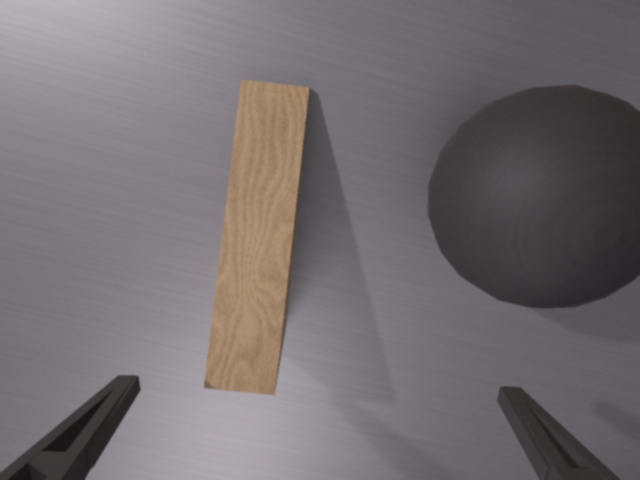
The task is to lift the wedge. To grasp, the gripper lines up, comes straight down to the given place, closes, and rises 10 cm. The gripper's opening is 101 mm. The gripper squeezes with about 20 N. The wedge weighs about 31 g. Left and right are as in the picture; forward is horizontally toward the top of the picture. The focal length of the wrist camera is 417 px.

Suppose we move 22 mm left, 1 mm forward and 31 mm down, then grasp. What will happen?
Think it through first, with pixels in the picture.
Open fingertips: [114, 322] and [400, 331]
Their height above the table: 26 mm
Way in: clear.
The fingers overlap it by 14 mm from their tips.
Width at the pads: 22 mm
Once gripped, the pads press on it head-on.
Weight: about 31 g
Center of mass: [259, 262], 20 mm horizontally from the middle of where it's gripped
The pads can hold that.
Answer: It's held firmly, and lifts cleanly.
